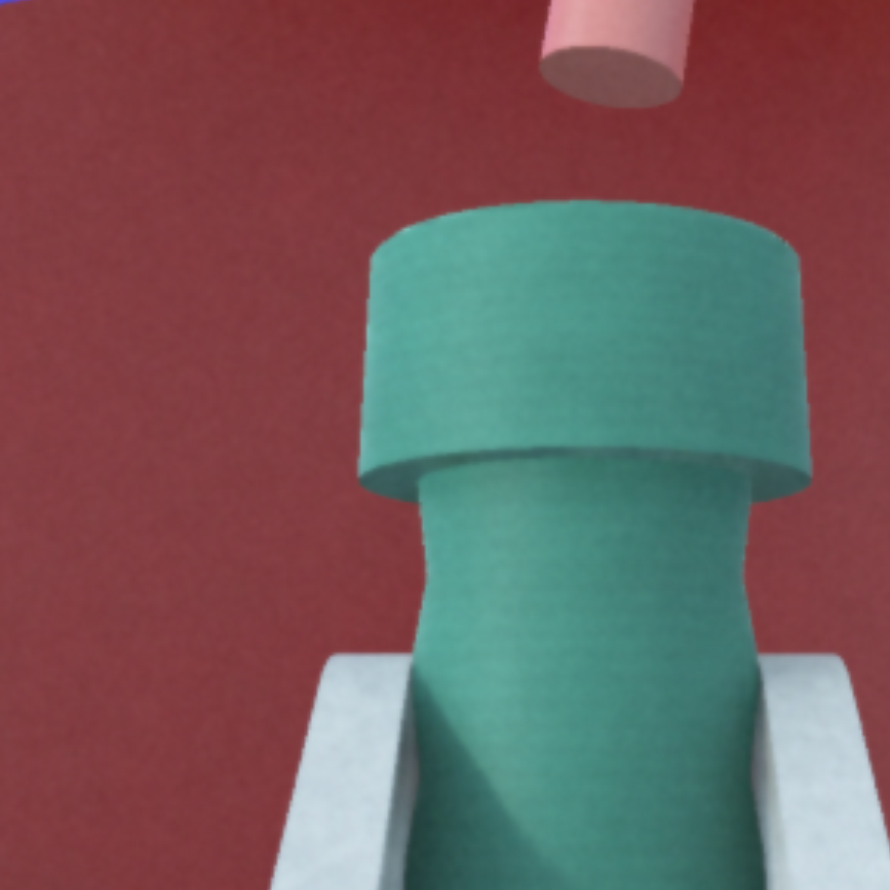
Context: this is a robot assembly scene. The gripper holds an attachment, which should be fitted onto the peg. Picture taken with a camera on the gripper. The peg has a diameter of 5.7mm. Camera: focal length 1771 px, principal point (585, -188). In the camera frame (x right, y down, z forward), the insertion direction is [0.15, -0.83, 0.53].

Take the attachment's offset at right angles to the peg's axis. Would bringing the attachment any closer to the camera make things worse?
No

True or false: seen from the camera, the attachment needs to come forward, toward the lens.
True

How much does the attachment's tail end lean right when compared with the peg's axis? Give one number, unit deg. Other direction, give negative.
9

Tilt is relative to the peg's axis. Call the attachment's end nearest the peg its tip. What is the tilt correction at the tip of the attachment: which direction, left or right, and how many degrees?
Right, 9°

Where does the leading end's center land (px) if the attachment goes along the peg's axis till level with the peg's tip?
(608, 112)

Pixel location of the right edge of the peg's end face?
(681, 89)

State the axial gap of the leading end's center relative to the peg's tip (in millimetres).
6 mm

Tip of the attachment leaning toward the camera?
Yes

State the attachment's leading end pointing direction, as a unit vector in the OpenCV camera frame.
[0.00, -0.88, 0.48]

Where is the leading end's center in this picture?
(585, 260)
